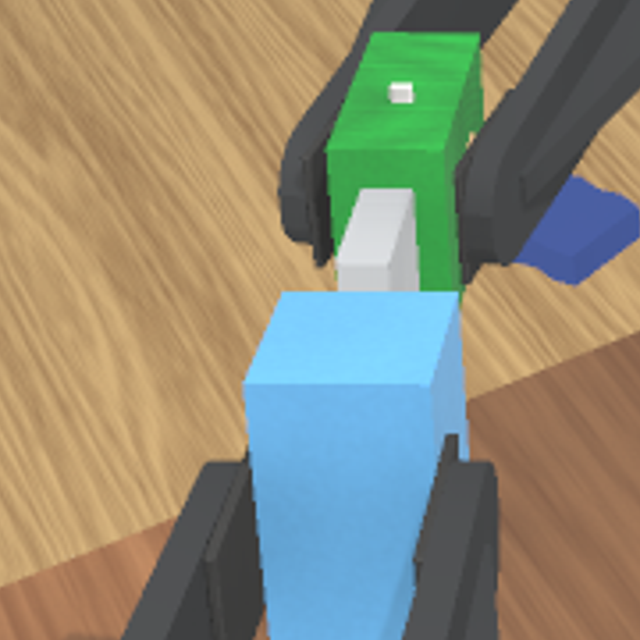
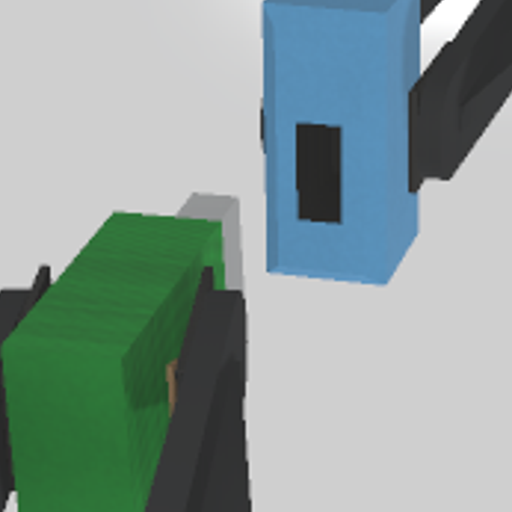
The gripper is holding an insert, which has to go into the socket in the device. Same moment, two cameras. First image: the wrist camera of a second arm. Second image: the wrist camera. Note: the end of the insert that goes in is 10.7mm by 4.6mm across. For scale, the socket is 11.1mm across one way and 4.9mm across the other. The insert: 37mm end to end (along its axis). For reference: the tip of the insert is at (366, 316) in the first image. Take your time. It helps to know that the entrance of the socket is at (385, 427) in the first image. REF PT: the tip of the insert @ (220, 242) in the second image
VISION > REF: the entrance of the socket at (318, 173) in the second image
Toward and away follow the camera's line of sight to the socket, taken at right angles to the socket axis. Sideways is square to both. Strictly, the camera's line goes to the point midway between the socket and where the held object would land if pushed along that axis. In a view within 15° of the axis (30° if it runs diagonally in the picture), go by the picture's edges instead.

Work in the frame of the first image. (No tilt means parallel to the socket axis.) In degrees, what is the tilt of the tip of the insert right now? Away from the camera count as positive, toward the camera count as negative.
+2.8°
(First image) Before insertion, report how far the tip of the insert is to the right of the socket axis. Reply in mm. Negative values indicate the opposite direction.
-4.4
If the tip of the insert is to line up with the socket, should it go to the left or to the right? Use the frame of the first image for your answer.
Right
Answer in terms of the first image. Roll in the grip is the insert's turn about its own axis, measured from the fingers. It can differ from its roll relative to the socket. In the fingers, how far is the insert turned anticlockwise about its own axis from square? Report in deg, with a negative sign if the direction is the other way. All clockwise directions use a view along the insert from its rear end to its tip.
+0.8
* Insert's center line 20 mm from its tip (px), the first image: (404, 202)
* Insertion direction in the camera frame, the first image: [-0.01, 0.40, -0.92]
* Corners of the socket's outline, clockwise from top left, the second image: (295, 122), (341, 126), (341, 224), (297, 219)
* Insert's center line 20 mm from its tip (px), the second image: (145, 346)
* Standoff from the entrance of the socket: 17.7 mm
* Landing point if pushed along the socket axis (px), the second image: (277, 171)
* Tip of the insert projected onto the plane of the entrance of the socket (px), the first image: (327, 424)
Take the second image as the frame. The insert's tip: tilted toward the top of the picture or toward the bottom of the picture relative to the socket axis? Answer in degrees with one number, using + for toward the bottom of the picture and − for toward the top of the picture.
-2.9
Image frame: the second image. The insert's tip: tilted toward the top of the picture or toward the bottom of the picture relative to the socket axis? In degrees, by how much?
2.9 degrees up
